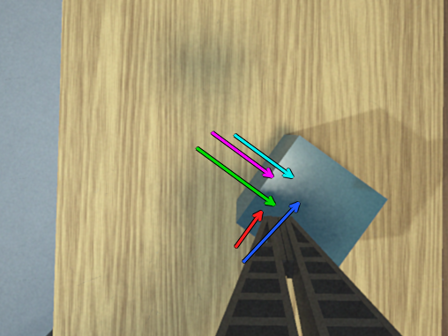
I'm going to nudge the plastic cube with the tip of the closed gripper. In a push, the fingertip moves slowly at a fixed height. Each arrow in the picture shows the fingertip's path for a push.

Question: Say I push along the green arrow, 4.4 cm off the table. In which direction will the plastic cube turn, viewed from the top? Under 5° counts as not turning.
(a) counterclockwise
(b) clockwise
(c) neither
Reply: a

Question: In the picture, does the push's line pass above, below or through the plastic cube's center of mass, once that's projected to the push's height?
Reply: Below it

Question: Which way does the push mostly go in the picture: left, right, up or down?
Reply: right
